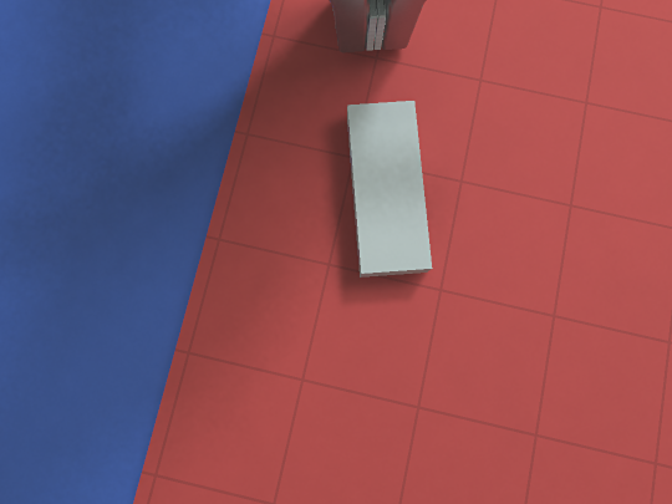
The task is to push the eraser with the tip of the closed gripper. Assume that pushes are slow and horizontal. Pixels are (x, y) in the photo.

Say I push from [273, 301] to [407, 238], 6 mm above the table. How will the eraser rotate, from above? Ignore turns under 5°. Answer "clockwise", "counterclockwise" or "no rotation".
counterclockwise
